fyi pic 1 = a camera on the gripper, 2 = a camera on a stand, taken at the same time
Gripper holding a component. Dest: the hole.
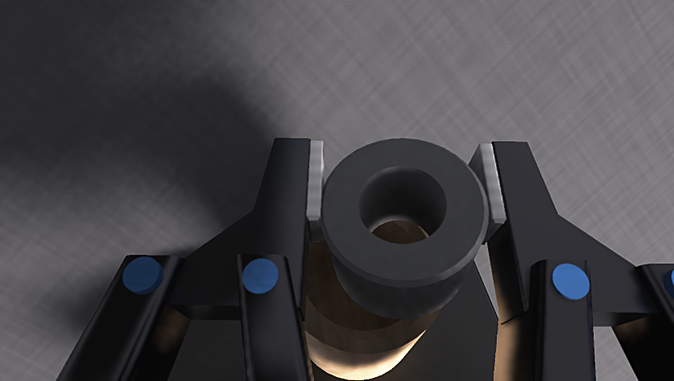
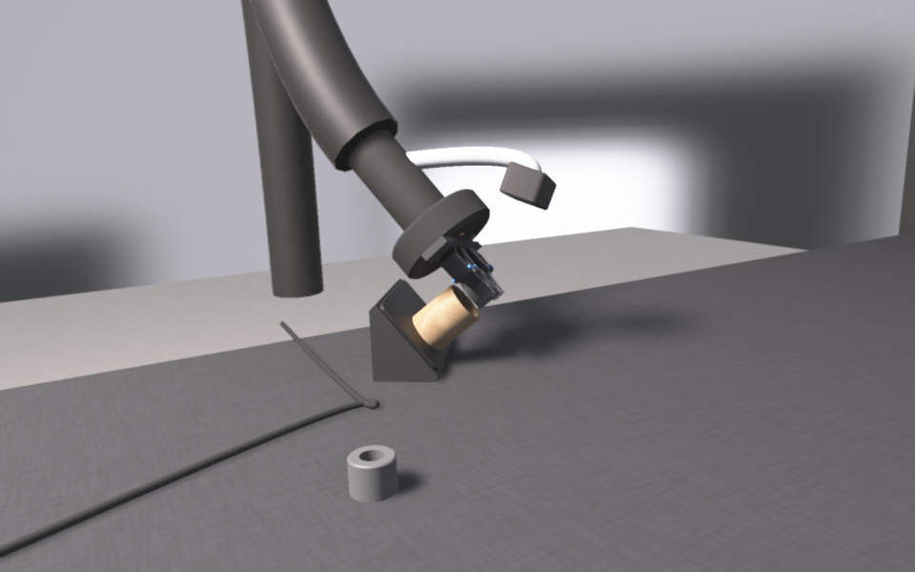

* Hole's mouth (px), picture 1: (363, 264)
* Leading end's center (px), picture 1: (399, 251)
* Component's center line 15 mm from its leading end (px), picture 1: (401, 215)
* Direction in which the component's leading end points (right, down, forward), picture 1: [0.10, 0.50, 0.86]
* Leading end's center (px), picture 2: (470, 296)
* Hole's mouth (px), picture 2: (465, 301)
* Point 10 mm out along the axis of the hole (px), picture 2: (475, 293)
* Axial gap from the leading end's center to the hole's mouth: 7.0 mm
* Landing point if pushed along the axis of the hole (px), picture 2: (463, 302)
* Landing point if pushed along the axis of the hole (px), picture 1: (394, 265)
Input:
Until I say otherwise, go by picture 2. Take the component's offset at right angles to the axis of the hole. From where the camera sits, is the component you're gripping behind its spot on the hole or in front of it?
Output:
In front
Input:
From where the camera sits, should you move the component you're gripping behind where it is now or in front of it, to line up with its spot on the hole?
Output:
Behind
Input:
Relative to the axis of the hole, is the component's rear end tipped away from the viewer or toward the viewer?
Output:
Away
